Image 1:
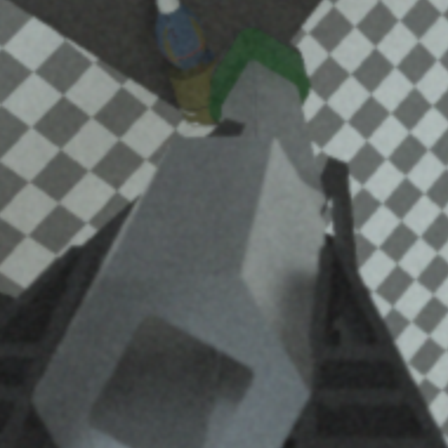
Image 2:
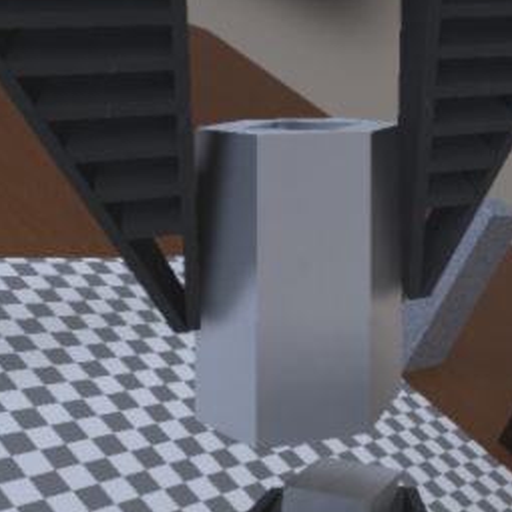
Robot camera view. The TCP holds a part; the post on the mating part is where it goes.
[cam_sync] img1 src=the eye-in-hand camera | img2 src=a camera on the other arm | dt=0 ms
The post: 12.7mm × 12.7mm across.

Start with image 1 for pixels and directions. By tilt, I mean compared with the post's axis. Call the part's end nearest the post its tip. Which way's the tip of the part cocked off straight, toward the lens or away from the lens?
Toward
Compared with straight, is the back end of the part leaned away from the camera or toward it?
Away from the camera
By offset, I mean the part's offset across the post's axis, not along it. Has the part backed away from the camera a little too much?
No
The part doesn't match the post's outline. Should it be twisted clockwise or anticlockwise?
clockwise
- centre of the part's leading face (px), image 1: (224, 223)
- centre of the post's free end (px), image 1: (270, 214)
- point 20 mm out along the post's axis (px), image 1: (274, 266)
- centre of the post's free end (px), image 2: (344, 477)
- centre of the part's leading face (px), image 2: (302, 406)
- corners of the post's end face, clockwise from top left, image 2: (281, 485), (321, 455), (401, 469), (370, 501)
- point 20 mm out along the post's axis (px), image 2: (360, 331)
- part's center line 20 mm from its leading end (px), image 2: (302, 265)
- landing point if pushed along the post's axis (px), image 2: (294, 473)
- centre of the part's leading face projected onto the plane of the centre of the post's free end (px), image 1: (225, 201)
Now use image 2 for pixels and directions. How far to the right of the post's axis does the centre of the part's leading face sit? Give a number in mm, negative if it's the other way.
-7
